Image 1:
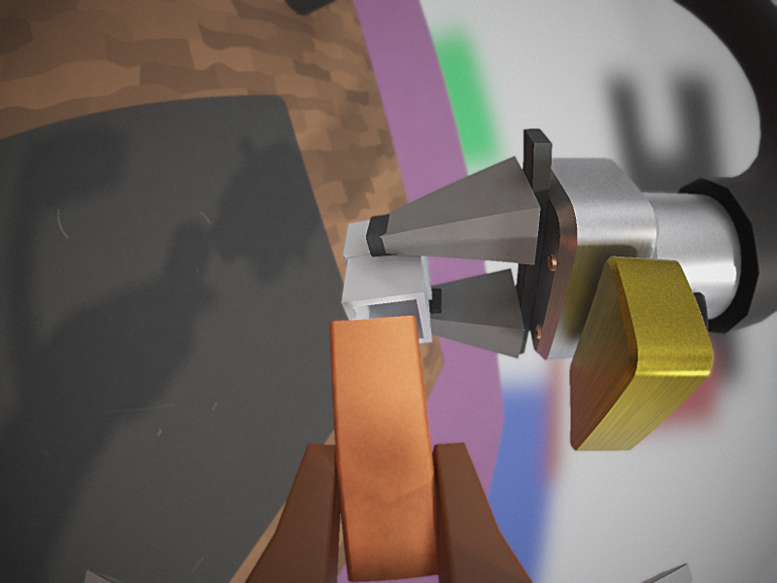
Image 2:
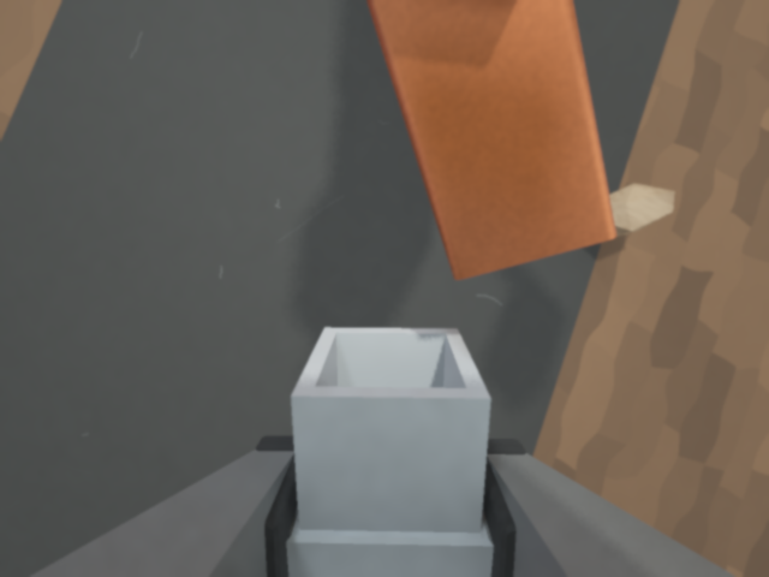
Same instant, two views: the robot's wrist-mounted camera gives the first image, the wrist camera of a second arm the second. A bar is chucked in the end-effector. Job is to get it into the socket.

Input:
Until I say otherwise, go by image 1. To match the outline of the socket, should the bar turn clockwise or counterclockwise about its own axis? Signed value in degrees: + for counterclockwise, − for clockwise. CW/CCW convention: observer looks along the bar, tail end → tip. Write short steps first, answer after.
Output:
Across its tip, its midline runs from (334, 335) to (413, 329)
Matched to the socket, that would run from (336, 337) to (412, 327)
So it's rolled about 11° clockwise
Answer: 11

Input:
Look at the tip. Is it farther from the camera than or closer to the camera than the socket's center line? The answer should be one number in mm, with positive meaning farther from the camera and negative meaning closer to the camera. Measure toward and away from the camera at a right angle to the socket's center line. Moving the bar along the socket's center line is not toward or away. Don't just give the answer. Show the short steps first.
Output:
Image 1: tip at (373, 332), socket at (389, 323)
Image 2: tip at (521, 242), socket at (390, 355)
Let g be the gap along the axis, d the offset away from image 1's camera, and s the offset to the right in image 1
s ≈ -4.5 mm
In image 1 it looks 2.3 mm out along the axis: 0.78 g + 0.63 d + 0.02 s = 2.3
In image 2 it looks 19.2 mm across the axis (right is positive): -0.97 d - 0.22 s = 19.2
Solving: g = 18.2 mm, d = -18.8 mm
Answer: -18.8

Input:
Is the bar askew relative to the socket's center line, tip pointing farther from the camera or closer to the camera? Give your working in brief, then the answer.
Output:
If it were straight, the bar would be seen about 53° from end-on
It's seen about 71° from end-on
Its tail end leans 71 - 53 = 18° farther from the camera, so its tip points closer to the camera
Answer: Closer

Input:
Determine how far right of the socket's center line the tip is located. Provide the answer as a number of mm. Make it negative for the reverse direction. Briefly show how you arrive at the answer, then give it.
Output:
Tip at (373, 332), socket at (389, 323)
Gap along the axis ≈ 18.2 mm
Pushed straight in, it lands at (376, 282)
Its miss has a component of 14.7 px left
Scale that way ≈ 3.24 px/mm
Offset = 14.7 / 3.24 = 4.5 mm
Answer: -4.5
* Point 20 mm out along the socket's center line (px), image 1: (389, 376)
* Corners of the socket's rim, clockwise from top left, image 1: (351, 307), (416, 299), (424, 338), (367, 344)
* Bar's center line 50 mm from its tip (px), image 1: (391, 534)
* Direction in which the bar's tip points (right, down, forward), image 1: [-0.09, -0.90, 0.43]
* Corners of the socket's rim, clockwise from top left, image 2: (336, 332), (445, 333), (466, 388), (314, 386)
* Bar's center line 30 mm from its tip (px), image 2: (464, 22)
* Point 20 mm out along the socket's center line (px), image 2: (391, 229)
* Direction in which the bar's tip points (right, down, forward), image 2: [0.33, 0.91, 0.26]
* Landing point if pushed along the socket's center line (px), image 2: (511, 356)

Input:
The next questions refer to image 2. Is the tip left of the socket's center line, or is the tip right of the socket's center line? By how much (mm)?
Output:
Right, 18.9 mm

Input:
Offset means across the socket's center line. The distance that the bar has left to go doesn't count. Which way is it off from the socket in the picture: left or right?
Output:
Right

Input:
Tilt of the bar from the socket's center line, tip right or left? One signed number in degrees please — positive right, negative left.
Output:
19

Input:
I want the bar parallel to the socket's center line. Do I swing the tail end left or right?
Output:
Right
